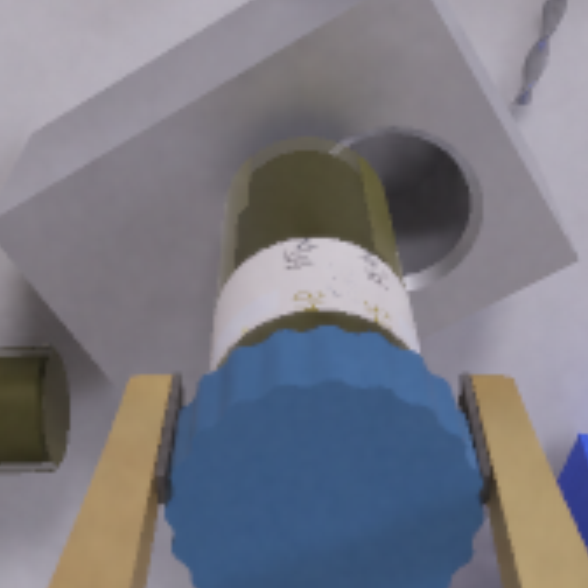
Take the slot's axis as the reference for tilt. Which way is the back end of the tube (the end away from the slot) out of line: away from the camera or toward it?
Toward it
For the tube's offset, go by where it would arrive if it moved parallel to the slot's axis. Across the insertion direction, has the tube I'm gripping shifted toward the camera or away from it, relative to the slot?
It has shifted toward the camera.
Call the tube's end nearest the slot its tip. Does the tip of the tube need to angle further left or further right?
Further right
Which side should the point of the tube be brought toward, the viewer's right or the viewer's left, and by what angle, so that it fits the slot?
The viewer's right, 2°
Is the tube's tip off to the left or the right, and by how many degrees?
The left, 2°
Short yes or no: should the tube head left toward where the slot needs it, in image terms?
No
